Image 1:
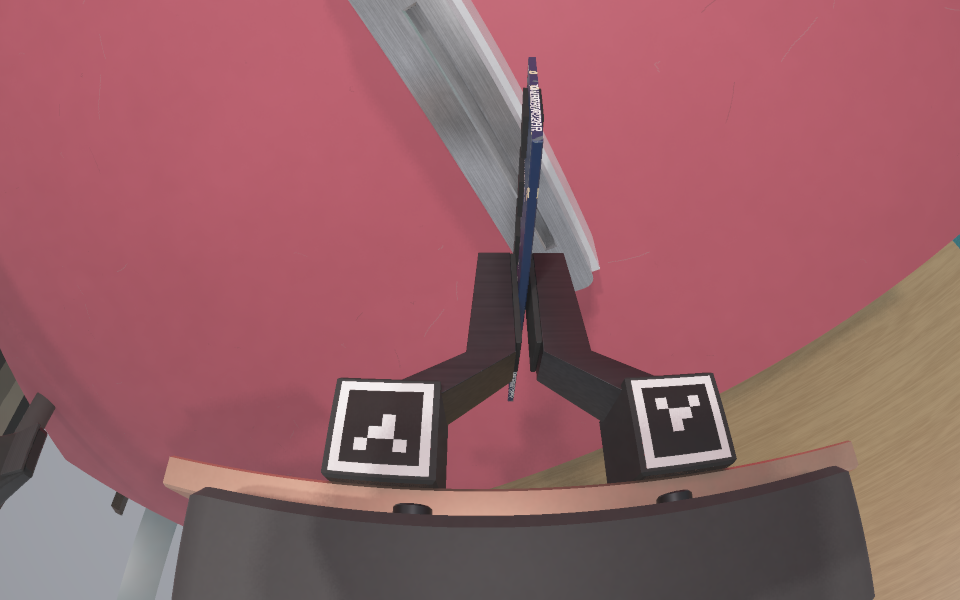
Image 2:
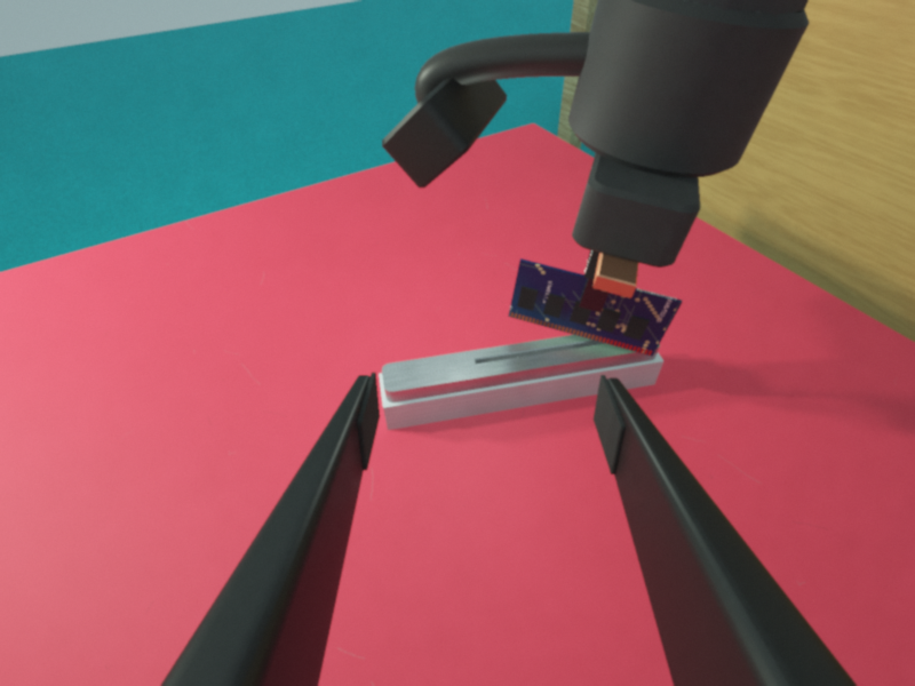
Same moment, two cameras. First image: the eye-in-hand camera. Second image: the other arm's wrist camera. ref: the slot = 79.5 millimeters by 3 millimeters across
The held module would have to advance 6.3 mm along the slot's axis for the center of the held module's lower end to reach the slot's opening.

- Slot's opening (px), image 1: [490, 138]
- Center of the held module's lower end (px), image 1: [522, 198]
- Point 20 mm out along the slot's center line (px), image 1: [486, 172]
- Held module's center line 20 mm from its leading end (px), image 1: [522, 249]
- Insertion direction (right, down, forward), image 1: [0.06, -0.69, 0.72]
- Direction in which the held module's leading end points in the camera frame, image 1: [0.08, -0.76, 0.65]
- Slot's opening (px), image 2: [548, 349]
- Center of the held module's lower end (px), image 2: [578, 335]
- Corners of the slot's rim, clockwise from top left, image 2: [475, 359], [616, 336], [618, 340], [477, 363]
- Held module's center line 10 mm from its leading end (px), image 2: [583, 322]
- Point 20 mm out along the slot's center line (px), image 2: [552, 322]
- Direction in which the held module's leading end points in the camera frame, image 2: [-0.07, 0.67, 0.74]
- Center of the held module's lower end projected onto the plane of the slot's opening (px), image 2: [577, 343]
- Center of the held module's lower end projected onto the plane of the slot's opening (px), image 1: [522, 186]

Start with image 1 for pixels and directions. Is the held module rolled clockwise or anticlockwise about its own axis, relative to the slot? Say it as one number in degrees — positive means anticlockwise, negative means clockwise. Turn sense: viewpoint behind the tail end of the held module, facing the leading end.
-29

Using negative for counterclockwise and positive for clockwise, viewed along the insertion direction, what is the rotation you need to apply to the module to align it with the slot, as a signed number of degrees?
-29°

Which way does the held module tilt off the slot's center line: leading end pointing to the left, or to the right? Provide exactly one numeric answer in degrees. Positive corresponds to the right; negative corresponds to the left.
1

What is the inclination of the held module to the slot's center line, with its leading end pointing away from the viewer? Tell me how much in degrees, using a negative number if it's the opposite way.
-6

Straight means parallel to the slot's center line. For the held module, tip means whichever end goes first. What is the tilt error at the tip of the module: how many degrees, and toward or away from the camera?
6° toward the camera

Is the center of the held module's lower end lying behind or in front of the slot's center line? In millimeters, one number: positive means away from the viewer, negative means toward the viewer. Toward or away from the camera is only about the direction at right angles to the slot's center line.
14.3

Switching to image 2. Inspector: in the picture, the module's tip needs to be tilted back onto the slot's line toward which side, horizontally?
Right

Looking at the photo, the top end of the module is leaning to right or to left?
right
